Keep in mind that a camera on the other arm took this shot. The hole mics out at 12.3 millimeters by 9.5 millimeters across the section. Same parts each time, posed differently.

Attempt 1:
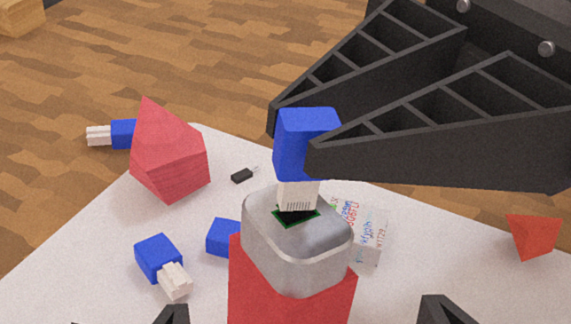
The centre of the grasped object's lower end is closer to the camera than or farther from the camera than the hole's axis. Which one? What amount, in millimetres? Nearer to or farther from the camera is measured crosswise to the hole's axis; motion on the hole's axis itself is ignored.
1.3 mm farther

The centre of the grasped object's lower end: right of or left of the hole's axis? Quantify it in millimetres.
0.5 mm left

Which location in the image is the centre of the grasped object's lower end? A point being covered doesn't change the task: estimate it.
(295, 203)

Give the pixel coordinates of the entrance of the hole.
(295, 213)

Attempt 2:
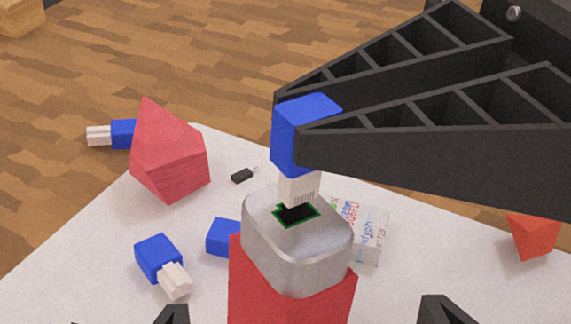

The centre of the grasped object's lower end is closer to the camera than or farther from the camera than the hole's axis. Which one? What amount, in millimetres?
0.0 mm

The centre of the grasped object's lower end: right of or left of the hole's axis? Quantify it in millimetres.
0.1 mm left

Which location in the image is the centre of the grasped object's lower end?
(297, 197)

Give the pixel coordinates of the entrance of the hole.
(295, 213)

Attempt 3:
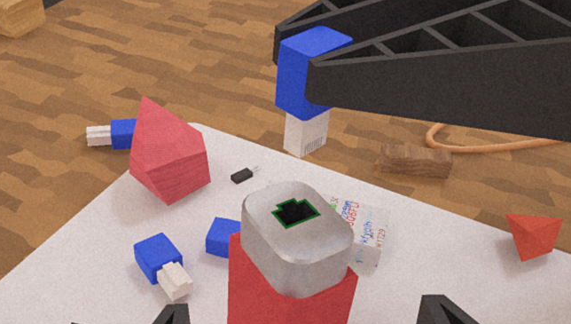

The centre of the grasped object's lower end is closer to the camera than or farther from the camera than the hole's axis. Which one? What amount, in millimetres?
0.0 mm

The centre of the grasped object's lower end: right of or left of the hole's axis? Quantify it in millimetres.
0.0 mm

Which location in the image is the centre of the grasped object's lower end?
(304, 146)

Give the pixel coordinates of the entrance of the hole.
(295, 213)

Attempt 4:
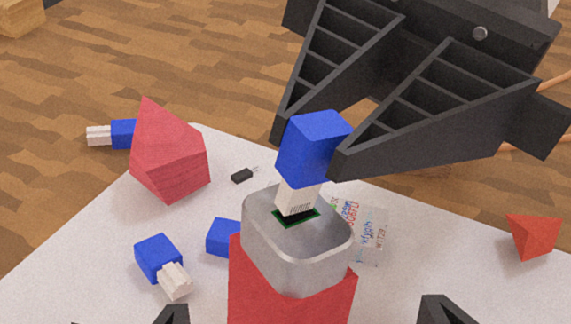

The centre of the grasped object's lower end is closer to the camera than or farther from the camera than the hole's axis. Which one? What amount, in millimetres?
1.6 mm farther

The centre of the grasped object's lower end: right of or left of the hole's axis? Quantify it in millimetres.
1.2 mm left

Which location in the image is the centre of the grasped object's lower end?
(293, 206)

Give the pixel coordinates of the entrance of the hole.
(295, 213)

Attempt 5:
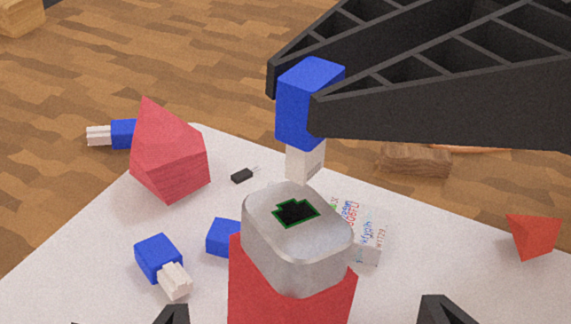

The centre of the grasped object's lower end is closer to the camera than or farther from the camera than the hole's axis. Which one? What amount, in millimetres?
2.9 mm closer

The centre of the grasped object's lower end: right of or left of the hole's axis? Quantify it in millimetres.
0.9 mm right

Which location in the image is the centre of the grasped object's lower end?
(304, 173)

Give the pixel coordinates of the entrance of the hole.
(295, 213)
